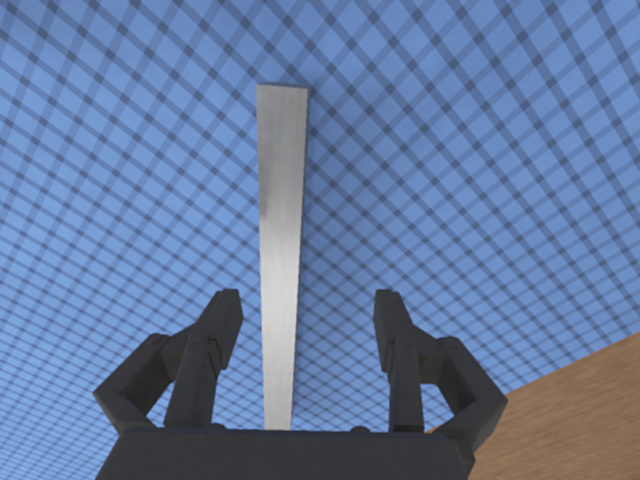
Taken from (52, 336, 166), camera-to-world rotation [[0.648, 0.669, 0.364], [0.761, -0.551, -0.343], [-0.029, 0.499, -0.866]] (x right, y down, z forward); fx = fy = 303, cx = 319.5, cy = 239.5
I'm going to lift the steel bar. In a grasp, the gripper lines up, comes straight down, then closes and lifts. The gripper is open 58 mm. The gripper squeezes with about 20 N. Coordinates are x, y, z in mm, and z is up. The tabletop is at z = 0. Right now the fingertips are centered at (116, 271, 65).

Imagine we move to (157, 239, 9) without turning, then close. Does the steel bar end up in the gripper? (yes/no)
no

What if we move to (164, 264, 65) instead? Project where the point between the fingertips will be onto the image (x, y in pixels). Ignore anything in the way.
(362, 366)

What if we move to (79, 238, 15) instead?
(228, 234)

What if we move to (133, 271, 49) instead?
(332, 303)

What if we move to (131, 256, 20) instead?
(310, 278)
